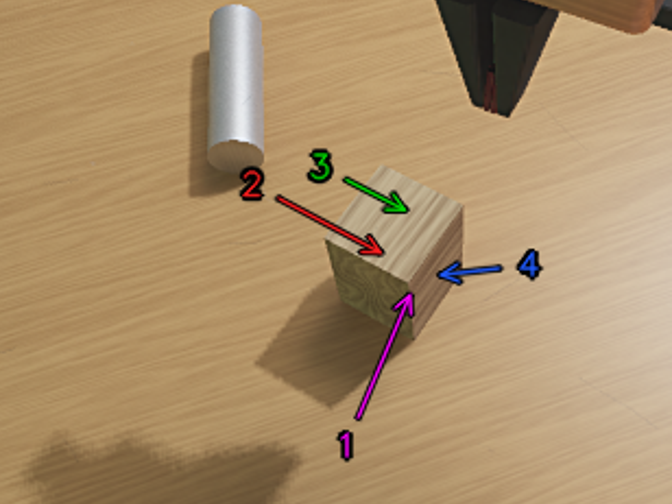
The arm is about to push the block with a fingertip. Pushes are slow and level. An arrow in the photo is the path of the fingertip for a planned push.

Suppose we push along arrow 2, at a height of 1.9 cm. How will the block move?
It slides along with almost no turn.
